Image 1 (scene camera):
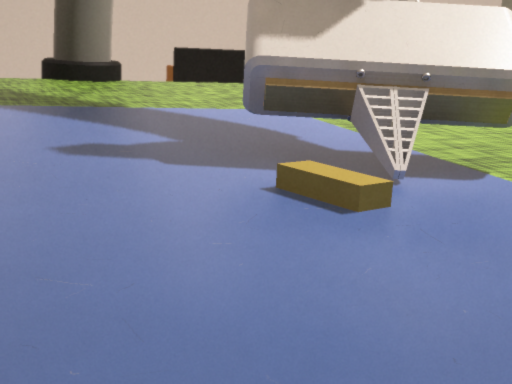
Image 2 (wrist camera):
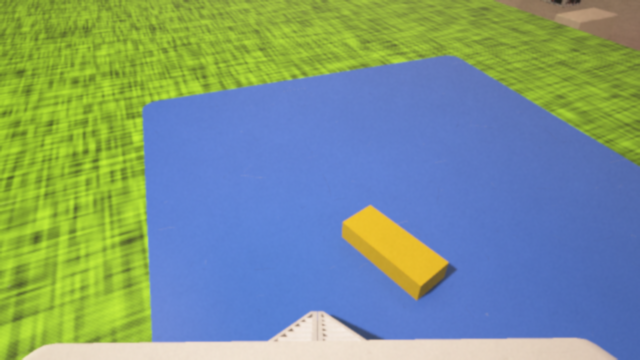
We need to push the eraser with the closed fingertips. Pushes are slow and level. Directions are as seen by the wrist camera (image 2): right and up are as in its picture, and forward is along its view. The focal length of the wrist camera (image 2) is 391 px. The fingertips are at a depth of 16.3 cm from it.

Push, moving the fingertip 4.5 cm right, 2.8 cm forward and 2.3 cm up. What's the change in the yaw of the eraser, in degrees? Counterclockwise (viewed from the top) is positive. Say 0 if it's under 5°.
37

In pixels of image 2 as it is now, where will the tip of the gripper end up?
[410, 250]

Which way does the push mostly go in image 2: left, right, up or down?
right

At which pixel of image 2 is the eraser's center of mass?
[391, 248]
